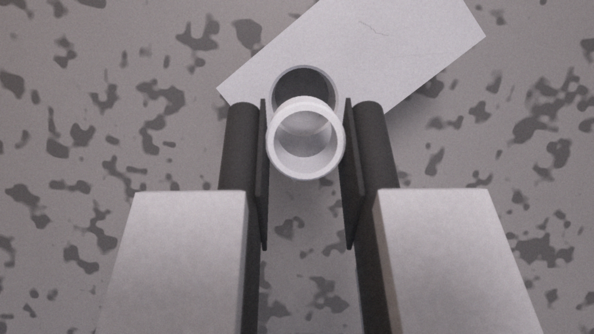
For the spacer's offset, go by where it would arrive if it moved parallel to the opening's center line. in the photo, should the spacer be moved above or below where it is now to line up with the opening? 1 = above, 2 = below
1
